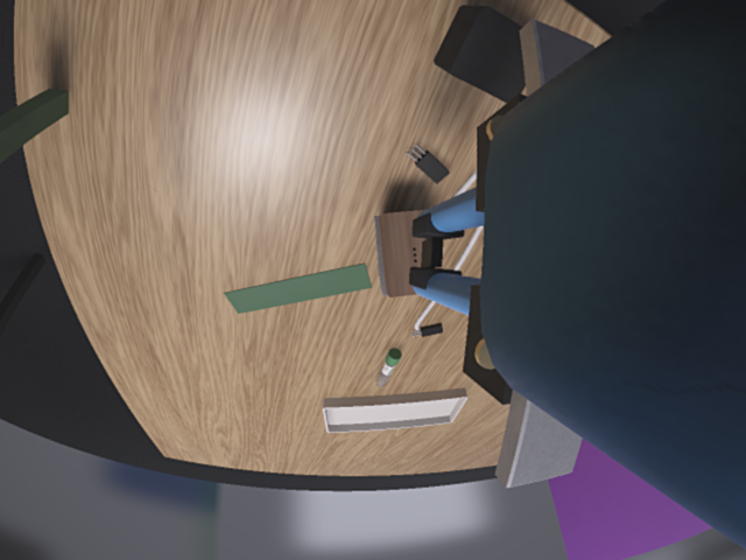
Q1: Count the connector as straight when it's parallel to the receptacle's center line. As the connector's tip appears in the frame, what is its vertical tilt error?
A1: Tip tilted down

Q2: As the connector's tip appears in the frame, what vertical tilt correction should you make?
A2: Tip tilted up

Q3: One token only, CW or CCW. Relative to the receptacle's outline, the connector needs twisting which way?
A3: CCW

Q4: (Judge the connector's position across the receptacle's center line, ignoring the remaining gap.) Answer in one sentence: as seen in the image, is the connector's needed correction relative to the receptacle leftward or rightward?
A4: Its needed correction is rightward.

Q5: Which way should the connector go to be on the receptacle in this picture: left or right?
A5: right

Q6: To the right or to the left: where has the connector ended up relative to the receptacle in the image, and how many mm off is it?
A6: To the left, 3 mm
